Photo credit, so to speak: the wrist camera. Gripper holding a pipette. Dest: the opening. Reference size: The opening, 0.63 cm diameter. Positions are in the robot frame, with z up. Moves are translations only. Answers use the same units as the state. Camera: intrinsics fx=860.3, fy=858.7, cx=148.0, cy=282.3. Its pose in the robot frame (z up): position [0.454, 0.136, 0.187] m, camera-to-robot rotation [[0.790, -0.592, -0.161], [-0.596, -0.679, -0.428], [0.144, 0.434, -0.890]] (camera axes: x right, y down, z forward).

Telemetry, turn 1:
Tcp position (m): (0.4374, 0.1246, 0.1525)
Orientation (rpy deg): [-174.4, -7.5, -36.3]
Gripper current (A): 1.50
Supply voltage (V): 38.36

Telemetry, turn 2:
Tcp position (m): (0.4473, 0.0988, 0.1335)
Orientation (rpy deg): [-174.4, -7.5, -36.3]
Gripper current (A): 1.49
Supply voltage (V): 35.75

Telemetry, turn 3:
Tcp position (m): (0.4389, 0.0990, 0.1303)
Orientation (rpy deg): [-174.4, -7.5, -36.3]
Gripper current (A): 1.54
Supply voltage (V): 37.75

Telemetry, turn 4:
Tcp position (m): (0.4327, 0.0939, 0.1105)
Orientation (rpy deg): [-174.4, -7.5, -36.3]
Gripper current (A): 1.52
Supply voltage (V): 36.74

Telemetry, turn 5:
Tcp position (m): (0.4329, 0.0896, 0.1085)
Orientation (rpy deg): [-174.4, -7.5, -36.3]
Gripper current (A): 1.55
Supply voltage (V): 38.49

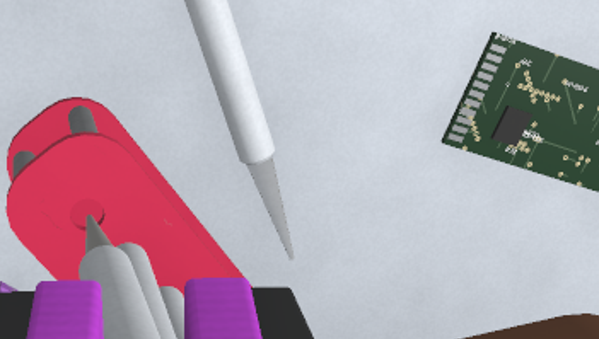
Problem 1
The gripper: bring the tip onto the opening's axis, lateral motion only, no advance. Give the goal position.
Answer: (0.4317, 0.0878, 0.1085)

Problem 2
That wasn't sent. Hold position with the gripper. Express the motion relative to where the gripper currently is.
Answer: (0.0000, 0.0000, 0.0000)
